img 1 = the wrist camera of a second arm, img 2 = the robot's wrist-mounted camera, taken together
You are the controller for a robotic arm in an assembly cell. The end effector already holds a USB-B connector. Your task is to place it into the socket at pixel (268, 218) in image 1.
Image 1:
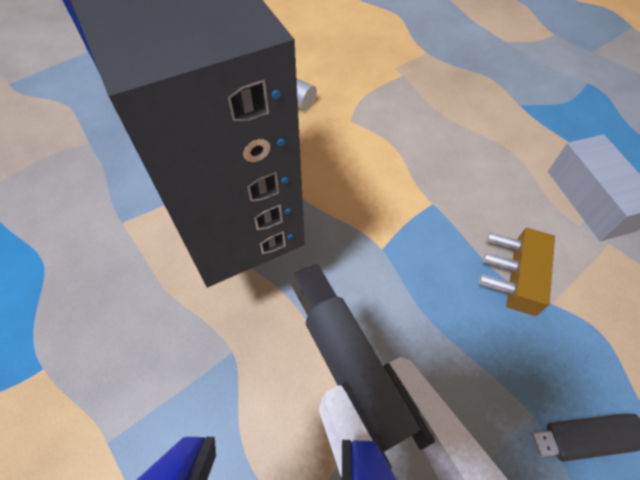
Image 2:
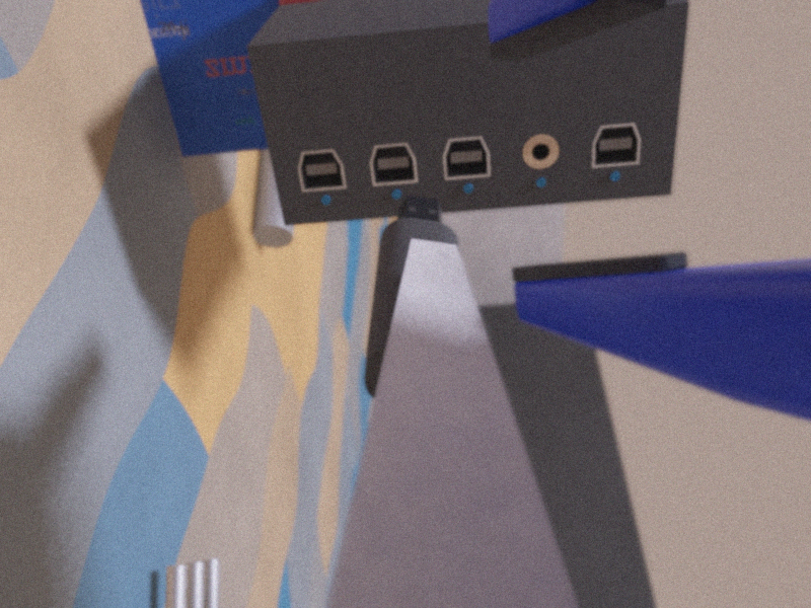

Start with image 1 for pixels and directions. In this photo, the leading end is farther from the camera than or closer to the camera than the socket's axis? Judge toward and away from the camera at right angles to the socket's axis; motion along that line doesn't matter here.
closer
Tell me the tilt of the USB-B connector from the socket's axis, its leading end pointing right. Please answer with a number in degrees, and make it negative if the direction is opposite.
0
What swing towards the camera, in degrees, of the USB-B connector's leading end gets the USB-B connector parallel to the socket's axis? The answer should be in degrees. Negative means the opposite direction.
0
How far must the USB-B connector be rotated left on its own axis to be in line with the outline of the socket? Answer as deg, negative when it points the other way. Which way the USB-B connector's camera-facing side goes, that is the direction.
14
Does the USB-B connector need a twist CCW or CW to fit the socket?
It needs a 14° twist CCW.
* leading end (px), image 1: [303, 274]
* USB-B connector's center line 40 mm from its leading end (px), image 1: [378, 408]
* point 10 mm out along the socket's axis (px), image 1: [281, 242]
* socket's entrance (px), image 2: [393, 164]
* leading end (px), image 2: [419, 214]
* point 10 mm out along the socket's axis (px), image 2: [390, 183]
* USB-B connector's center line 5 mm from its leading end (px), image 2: [419, 227]
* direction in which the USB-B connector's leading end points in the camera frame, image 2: [0.03, -0.55, 0.84]
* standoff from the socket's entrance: 26 mm
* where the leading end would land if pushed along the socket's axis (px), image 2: [421, 160]
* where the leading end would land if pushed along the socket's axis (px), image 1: [266, 207]
